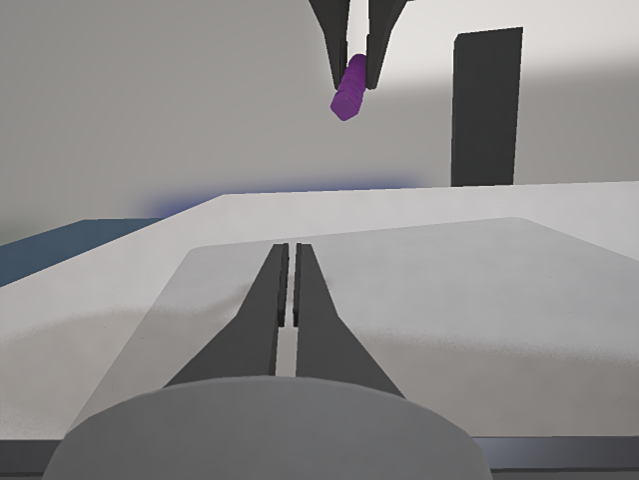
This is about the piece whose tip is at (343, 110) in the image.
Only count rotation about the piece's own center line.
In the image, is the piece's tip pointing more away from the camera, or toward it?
Toward
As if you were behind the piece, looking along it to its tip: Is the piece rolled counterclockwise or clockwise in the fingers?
Clockwise
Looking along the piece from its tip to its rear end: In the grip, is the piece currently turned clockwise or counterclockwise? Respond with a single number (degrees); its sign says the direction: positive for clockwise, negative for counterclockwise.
-25.9
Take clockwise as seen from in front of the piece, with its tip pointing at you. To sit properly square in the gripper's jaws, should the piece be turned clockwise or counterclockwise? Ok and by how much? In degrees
Clockwise, 25.9°
